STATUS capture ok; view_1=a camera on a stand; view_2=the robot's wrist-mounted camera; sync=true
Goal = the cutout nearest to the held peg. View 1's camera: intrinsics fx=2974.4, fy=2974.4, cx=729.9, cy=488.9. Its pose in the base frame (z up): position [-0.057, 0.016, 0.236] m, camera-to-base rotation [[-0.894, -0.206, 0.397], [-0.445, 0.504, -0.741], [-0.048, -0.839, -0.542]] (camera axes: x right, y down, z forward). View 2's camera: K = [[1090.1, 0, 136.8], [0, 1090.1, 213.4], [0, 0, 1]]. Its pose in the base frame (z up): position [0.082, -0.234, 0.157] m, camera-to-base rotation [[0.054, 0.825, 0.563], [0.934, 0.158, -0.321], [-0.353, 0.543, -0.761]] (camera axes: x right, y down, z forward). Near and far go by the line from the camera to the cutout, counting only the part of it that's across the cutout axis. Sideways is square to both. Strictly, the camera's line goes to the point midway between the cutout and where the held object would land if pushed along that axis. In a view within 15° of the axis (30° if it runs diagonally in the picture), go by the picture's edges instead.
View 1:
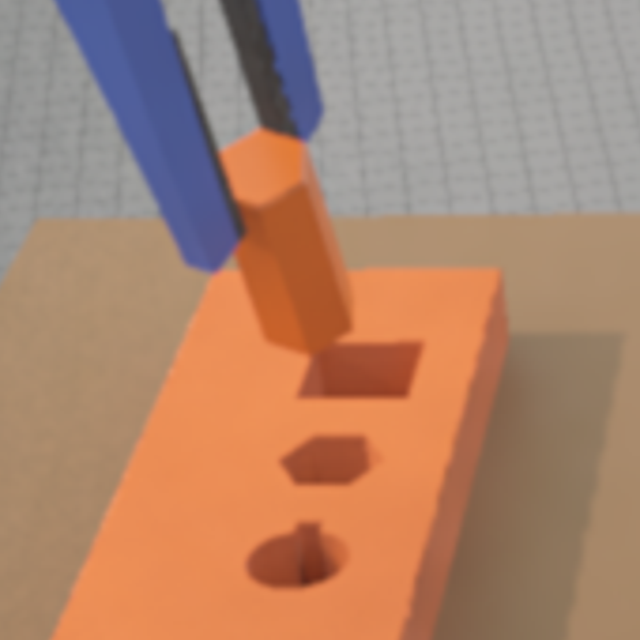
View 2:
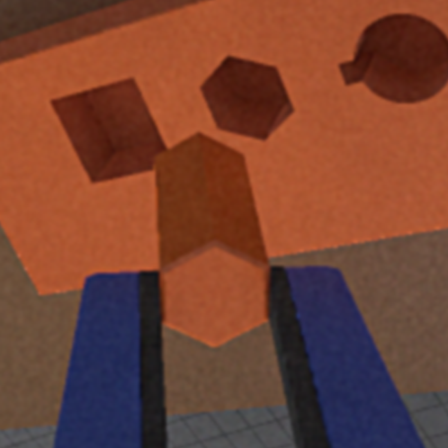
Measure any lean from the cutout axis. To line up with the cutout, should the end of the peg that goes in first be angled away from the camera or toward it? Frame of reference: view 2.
toward
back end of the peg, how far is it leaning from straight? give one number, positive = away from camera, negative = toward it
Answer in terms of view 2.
-17°
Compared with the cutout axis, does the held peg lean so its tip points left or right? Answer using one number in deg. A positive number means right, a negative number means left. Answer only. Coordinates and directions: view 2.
-15
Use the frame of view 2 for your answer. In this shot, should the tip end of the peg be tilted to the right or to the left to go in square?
It should be tilted to the right.
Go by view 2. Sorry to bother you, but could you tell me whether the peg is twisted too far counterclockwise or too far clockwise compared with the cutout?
Clockwise
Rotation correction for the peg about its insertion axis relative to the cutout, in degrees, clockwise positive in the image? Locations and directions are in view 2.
-23
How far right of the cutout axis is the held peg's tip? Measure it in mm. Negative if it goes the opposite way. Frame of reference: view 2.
0
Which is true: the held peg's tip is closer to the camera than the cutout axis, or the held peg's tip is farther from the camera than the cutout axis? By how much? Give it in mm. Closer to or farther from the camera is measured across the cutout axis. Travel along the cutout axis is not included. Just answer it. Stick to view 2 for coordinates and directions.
0 mm
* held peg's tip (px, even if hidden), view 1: [310, 318]
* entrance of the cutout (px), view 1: [330, 460]
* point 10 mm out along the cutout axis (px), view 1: [322, 400]
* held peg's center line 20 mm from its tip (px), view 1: [279, 226]
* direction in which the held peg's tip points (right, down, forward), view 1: [0.09, 0.57, 0.82]
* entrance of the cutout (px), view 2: [246, 99]
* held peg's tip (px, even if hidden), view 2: [199, 177]
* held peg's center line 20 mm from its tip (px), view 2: [208, 245]
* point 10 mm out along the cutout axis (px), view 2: [227, 130]
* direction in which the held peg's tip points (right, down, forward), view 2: [-0.01, -0.45, 0.89]
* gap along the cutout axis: 23 mm
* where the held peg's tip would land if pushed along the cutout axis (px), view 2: [244, 100]
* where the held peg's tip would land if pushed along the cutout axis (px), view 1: [330, 458]
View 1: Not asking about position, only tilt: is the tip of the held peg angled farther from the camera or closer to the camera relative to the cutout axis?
farther
